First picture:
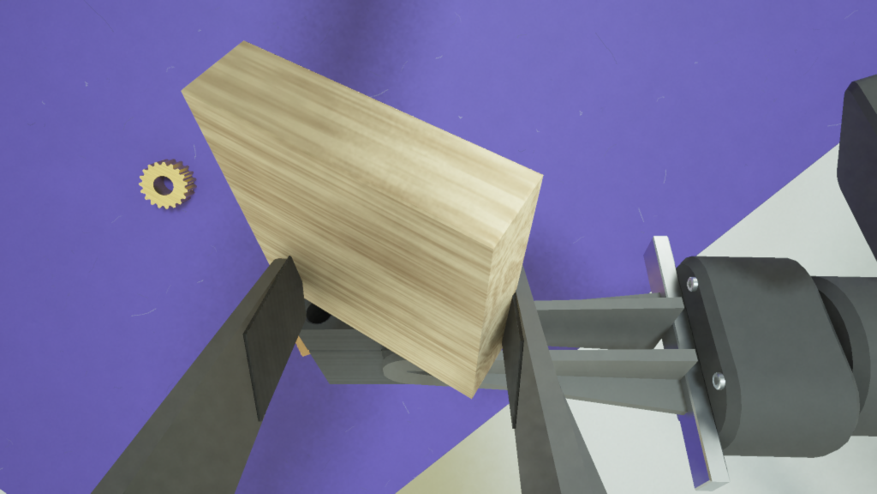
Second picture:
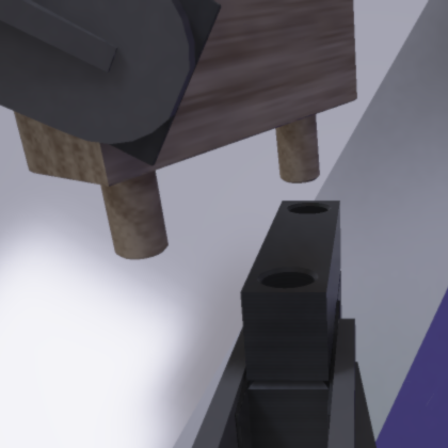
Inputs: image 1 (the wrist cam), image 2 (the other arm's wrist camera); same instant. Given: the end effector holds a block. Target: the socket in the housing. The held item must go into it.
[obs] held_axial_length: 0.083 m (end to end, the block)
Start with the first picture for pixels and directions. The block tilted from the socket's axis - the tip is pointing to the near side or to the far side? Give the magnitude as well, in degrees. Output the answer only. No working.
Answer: Far side, 3 degrees

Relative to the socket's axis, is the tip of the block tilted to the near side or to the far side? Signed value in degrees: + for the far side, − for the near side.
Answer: 3

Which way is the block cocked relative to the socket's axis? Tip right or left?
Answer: Left

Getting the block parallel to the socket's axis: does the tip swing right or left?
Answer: Right

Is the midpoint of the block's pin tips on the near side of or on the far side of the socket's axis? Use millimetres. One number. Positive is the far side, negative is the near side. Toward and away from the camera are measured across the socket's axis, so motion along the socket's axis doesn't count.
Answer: -12.1

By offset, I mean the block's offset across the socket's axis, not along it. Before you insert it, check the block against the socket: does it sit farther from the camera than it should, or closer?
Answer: Closer

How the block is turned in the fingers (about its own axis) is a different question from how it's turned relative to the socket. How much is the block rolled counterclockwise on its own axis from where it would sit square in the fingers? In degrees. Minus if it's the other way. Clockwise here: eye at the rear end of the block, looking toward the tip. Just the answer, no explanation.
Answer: -30

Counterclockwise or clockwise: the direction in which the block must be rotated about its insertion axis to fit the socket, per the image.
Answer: counterclockwise

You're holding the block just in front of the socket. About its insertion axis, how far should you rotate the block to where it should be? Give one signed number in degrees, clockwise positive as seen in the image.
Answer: -30°
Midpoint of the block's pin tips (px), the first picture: (390, 335)
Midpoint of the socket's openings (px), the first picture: (384, 310)
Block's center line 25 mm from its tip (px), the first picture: (383, 294)
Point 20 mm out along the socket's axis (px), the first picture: (373, 276)
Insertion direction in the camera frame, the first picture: [0.07, 0.57, 0.82]
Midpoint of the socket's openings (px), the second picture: (299, 237)
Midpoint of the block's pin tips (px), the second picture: (231, 210)
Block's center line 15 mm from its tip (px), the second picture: (220, 124)
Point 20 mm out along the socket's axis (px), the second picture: (295, 126)
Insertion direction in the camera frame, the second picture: [0.00, 0.92, 0.39]
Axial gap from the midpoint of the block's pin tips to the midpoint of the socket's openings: 6.2 mm
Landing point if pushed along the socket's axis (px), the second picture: (234, 243)
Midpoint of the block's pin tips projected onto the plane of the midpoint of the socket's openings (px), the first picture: (393, 344)
